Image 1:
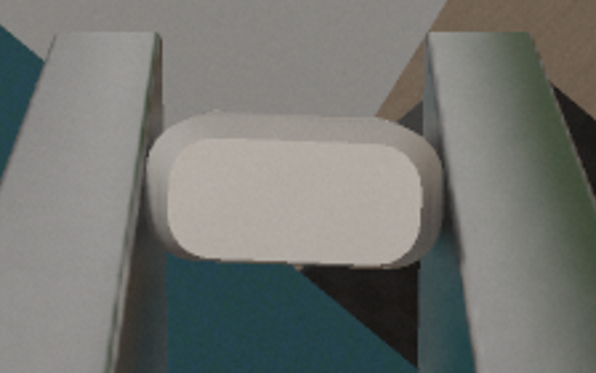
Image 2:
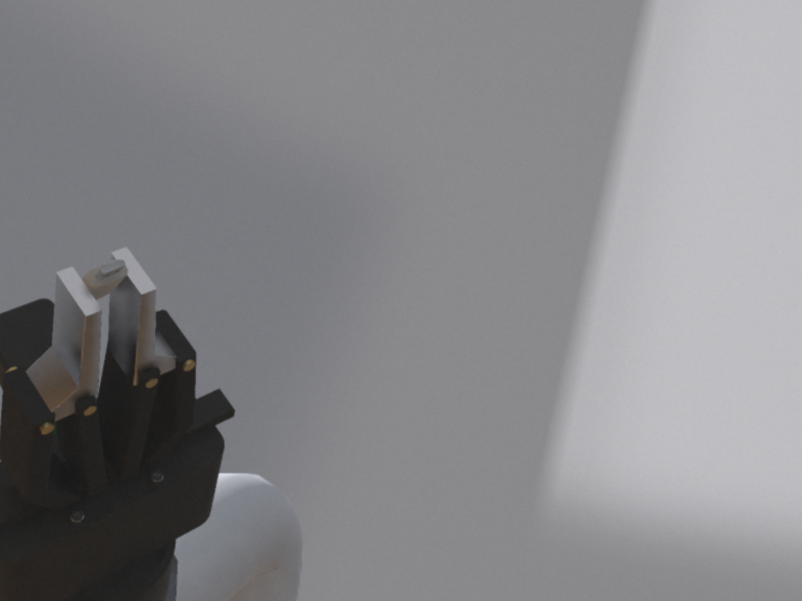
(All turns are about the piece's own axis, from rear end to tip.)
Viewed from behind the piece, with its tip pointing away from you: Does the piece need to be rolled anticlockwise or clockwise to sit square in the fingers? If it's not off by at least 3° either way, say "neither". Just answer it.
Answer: neither
